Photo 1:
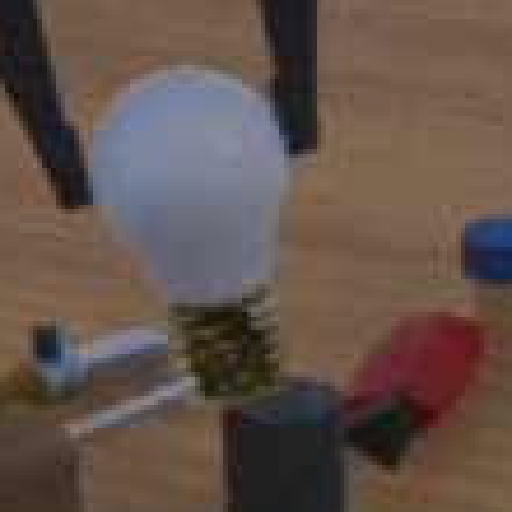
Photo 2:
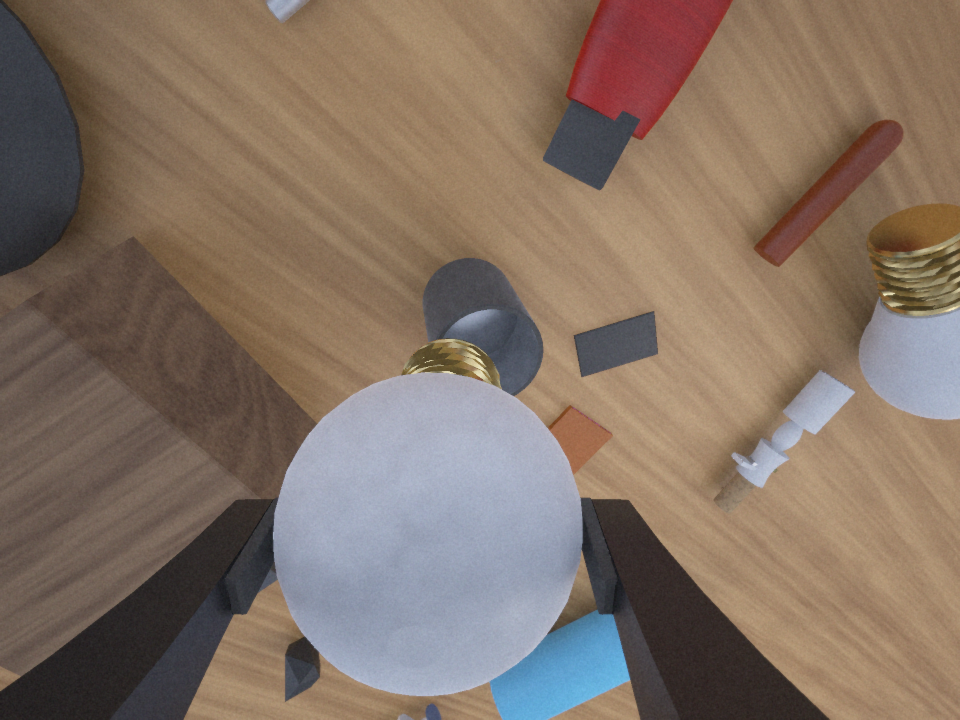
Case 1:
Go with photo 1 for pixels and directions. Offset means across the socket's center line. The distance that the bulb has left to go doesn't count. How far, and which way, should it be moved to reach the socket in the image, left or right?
10 mm right

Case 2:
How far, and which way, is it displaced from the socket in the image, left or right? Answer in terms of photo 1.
10 mm left

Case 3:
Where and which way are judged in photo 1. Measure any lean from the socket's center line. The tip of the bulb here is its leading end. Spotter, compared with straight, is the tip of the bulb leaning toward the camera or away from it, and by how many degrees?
Toward the camera, 6.3°

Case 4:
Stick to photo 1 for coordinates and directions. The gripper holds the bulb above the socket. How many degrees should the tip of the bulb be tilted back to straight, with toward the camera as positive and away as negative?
-6.3°

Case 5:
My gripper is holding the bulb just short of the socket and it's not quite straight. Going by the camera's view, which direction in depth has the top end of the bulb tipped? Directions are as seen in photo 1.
Away from the camera

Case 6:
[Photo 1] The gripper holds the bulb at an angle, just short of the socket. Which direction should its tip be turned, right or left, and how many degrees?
Left, 10.0 degrees

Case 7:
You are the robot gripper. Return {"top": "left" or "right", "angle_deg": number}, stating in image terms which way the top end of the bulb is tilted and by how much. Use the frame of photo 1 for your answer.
{"top": "left", "angle_deg": 10.0}

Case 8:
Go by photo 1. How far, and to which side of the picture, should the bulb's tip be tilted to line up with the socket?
10.0° to the left

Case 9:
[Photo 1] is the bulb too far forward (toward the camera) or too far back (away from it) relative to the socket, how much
too far forward, 6 mm
